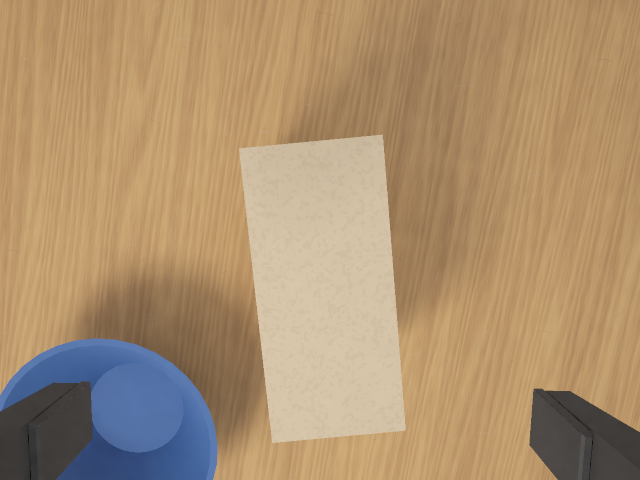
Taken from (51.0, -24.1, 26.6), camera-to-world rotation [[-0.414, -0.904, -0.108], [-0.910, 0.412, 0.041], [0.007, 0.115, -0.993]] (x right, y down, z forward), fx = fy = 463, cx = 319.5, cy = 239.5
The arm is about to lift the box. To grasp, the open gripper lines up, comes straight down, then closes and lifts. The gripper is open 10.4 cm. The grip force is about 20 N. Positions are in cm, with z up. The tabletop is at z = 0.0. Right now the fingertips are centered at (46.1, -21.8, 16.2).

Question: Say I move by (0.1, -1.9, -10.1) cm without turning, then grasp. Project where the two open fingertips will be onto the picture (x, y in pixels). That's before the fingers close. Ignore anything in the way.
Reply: (235, 283) and (465, 287)

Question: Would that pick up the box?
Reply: Yes

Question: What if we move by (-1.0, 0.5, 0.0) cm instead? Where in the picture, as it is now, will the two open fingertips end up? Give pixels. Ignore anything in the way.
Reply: (95, 455) and (528, 461)

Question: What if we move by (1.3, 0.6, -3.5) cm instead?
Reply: (111, 325) and (446, 331)

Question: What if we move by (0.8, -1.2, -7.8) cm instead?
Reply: (203, 288) and (462, 293)

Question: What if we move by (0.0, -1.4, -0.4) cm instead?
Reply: (150, 379) and (576, 386)
